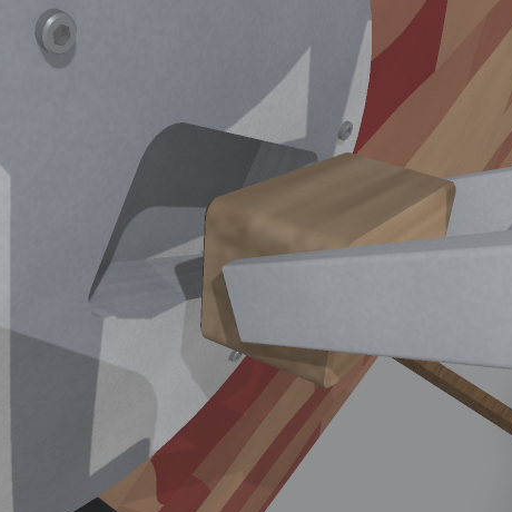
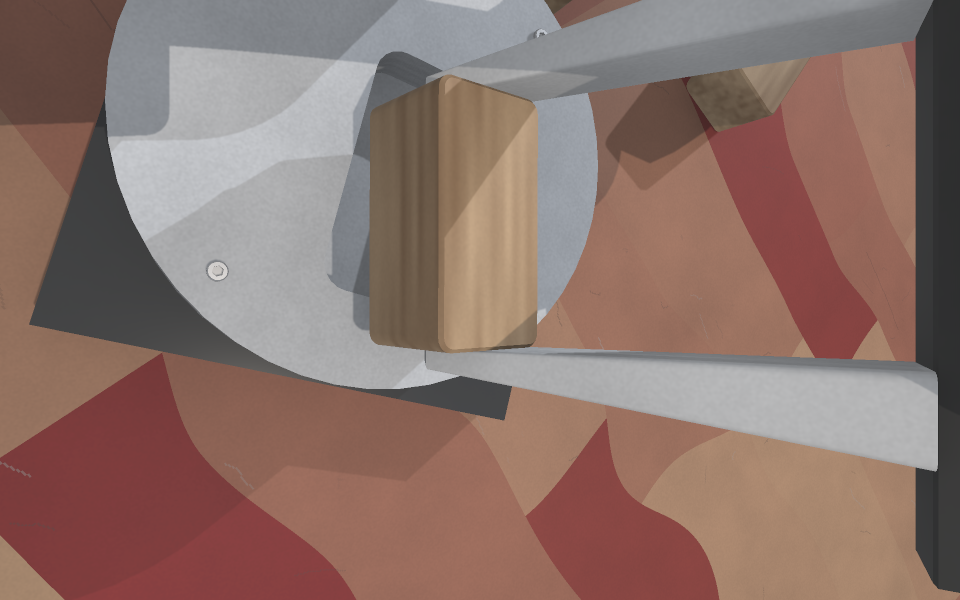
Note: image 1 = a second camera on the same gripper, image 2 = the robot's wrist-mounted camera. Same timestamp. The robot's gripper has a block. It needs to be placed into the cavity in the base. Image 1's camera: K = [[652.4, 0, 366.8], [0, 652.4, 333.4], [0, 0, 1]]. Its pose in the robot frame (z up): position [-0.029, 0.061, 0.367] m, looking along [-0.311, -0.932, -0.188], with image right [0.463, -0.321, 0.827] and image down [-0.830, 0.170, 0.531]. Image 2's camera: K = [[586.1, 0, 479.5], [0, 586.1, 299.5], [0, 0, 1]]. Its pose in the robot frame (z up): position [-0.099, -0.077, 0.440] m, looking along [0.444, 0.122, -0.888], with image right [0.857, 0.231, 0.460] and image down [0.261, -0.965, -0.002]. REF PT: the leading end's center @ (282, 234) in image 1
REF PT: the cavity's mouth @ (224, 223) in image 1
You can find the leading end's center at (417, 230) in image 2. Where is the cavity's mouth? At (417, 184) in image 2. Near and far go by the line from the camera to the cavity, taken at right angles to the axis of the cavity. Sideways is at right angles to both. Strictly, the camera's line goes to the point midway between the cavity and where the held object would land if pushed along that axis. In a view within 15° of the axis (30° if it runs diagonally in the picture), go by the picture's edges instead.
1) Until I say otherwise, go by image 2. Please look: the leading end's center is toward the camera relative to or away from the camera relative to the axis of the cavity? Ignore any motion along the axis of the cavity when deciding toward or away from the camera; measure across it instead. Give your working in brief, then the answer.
Image 2: leading end at (417, 230), cavity at (417, 184)
Image 1: leading end at (282, 234), cavity at (224, 223)
Let g be the gap along the axis, d the offset away from image 2's camera, and s the offset downward in image 2
s ≈ 9.3 mm
In image 2 it looks -4.2 mm out along the axis: 0.41 g + 0.91 d - 0.08 s = -4.2
In image 1 it looks 10.0 mm out along the axis: 0.9 g - 0.37 d + 0.25 s = 10.0
Solving: g = 5.9 mm, d = -6.4 mm
=> Toward
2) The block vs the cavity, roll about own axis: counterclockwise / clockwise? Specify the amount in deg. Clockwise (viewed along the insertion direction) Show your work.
Across its leading end, its midline runs from (417, 339) to (418, 120)
Matched to the cavity, that would run from (393, 336) to (441, 129)
So it's rolled about 15° counterclockwise
=> Counterclockwise, 15°
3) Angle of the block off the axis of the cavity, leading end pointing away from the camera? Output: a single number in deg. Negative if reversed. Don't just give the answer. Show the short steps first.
Leading end at (417, 230)
20 mm back along its center line: (478, 221)
If it were straight, that would be at (457, 218)
The difference has a component of 20.2 px away from the camera
At about 4.74 px/mm, that's 20.2 / 4.74 = 4.3 mm
Its rear end leans asin(4.3 / 20) = 12° that way, so its leading end points toward the camera
=> -12
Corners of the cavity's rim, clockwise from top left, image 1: (157, 116), (325, 154), (262, 284), (77, 323)
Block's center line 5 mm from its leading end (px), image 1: (305, 242)
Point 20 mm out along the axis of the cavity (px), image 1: (318, 283)
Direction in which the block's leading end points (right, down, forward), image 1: [-0.89, -0.33, 0.30]
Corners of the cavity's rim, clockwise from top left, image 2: (383, 41), (502, 99), (449, 319), (317, 282)
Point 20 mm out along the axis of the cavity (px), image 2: (454, 166)
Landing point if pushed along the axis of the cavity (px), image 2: (408, 232)
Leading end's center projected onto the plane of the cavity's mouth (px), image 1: (257, 218)
